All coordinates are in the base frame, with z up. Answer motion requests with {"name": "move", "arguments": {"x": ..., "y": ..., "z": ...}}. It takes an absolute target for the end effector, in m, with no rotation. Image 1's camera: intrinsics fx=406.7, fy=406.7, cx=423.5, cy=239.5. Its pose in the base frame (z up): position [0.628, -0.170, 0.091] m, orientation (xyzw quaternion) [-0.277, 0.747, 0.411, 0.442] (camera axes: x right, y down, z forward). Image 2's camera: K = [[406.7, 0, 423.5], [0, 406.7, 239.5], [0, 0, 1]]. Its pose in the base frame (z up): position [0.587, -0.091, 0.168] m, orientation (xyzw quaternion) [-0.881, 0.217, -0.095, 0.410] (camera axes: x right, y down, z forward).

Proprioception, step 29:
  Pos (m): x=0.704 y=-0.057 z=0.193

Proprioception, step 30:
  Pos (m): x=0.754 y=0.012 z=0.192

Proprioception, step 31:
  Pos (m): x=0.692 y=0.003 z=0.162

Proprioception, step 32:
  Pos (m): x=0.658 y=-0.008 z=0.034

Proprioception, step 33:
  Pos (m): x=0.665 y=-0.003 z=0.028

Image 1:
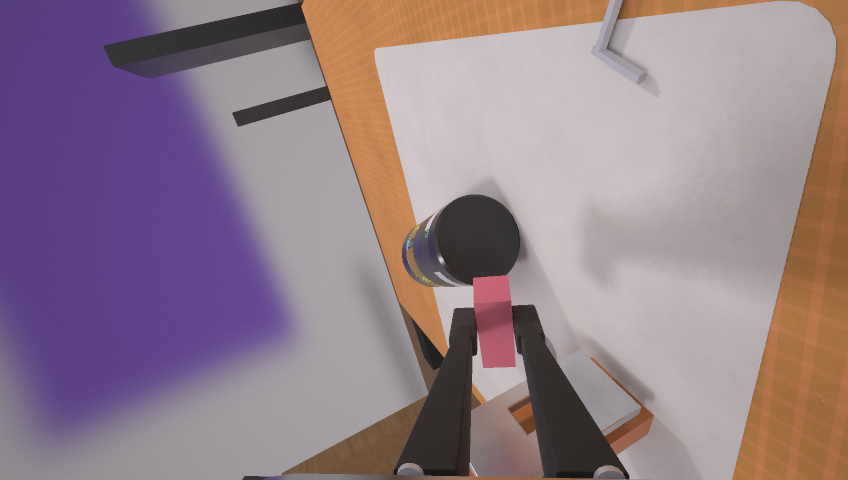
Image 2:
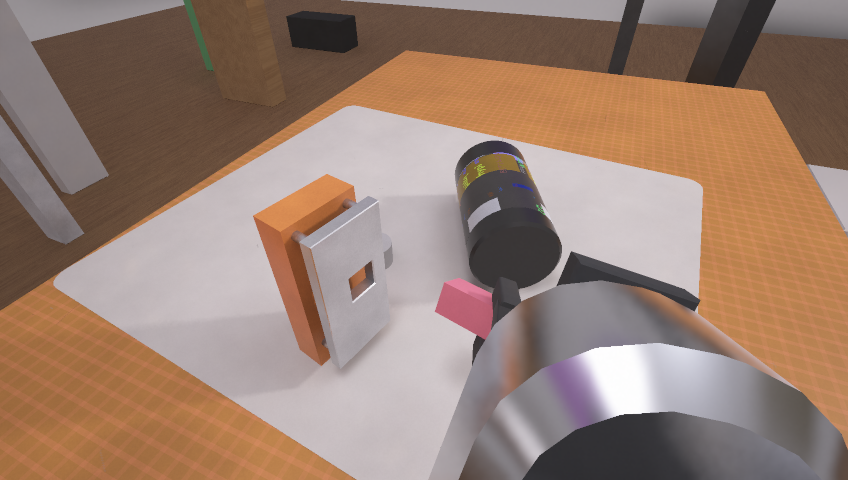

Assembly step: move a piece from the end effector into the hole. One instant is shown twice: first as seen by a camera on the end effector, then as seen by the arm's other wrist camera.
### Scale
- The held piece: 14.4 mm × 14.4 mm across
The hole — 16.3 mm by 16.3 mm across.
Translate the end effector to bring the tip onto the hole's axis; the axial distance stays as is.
{"name": "move", "arguments": {"x": 0.656, "y": -0.007, "z": 0.017}}
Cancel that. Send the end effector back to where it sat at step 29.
{"name": "move", "arguments": {"x": 0.704, "y": -0.057, "z": 0.193}}
